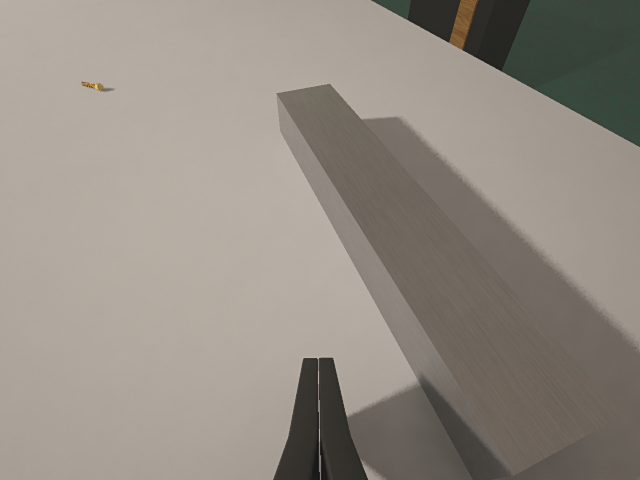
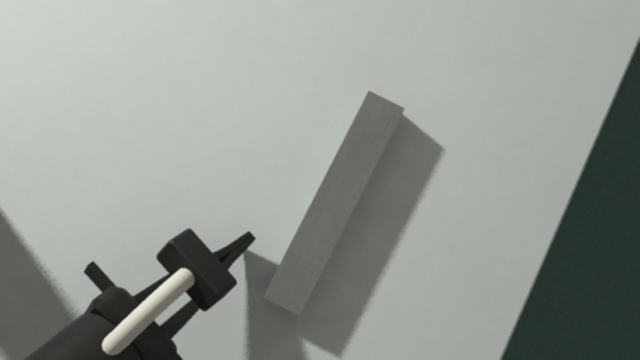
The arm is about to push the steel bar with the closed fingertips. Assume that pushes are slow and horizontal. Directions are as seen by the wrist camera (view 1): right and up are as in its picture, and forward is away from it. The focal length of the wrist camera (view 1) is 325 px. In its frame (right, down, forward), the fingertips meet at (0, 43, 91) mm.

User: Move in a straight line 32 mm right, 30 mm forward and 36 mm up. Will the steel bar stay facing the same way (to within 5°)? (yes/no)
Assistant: no
